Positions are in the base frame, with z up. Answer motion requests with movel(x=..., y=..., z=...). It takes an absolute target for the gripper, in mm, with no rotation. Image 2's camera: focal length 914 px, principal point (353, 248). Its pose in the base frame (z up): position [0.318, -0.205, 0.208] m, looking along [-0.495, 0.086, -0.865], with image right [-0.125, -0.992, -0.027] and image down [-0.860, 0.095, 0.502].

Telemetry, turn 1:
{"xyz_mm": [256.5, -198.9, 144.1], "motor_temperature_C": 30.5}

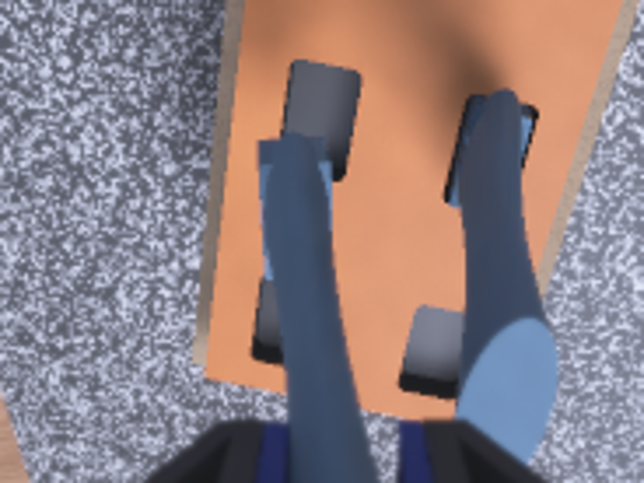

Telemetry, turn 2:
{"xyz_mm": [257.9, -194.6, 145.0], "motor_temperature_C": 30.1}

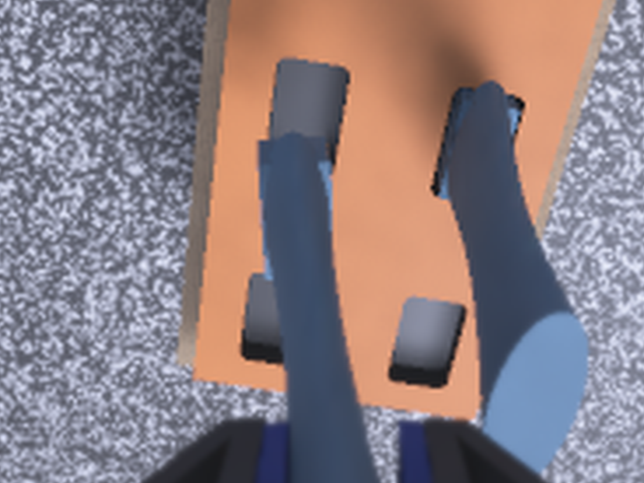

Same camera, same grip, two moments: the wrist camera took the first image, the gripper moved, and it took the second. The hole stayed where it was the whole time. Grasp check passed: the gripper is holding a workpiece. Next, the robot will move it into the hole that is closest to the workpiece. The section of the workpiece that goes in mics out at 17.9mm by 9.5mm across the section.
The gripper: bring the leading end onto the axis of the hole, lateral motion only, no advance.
movel(x=259.0, y=-194.9, z=145.0)
